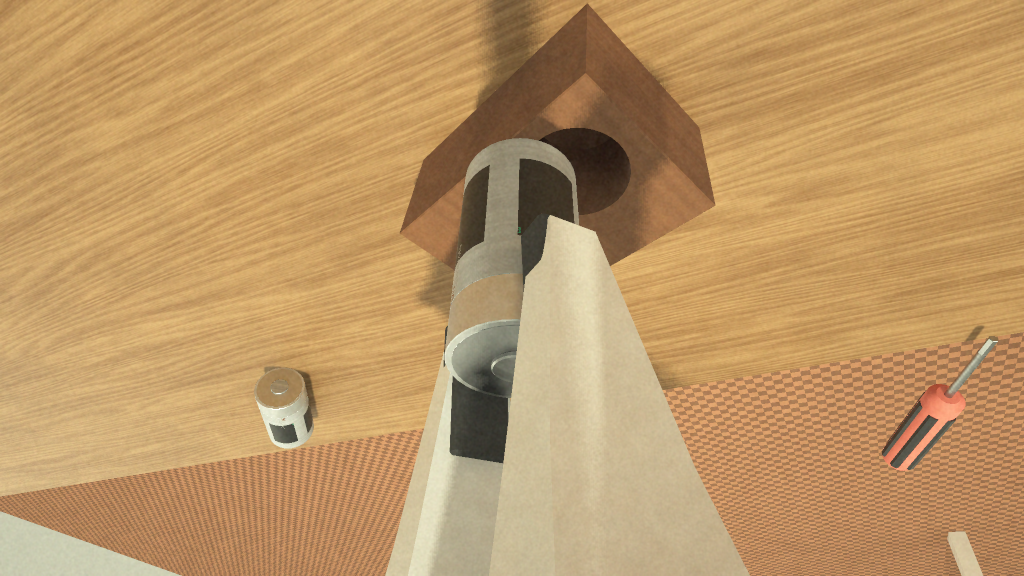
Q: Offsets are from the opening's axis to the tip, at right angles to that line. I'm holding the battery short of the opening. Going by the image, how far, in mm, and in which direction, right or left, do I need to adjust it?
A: 14 mm, right

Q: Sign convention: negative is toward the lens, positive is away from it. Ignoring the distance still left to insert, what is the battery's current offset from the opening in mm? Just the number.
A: -10

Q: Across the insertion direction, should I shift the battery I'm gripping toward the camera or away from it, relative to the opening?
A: I should shift it away from the camera.

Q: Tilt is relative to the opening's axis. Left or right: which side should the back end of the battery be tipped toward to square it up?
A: Left

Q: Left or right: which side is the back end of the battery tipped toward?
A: Right
